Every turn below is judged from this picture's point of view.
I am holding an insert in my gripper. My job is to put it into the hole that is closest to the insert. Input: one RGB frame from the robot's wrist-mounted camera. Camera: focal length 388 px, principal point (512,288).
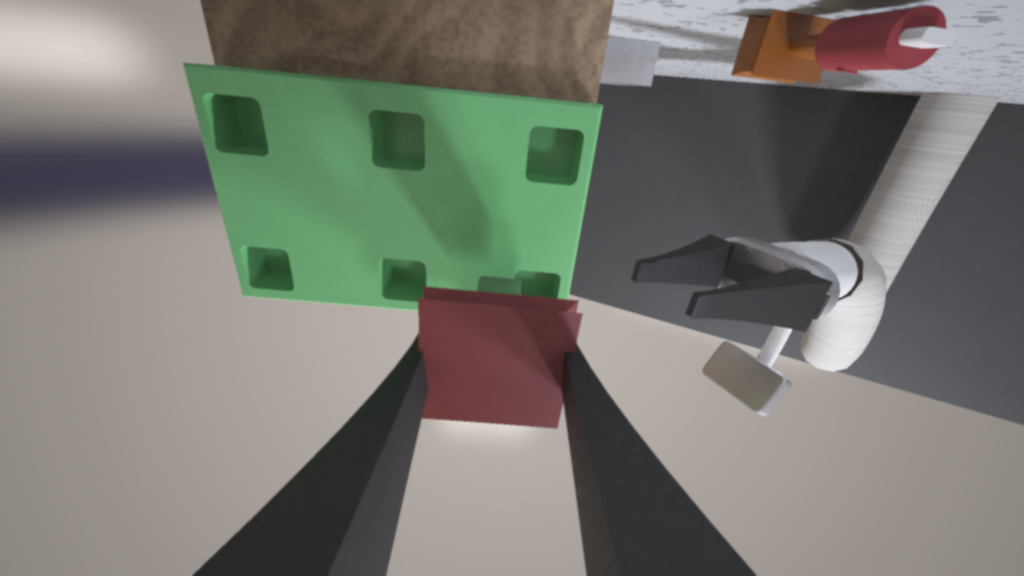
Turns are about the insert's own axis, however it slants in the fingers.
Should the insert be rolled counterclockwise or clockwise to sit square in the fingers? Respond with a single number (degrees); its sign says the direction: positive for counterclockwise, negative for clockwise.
6

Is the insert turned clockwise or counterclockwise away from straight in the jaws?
clockwise
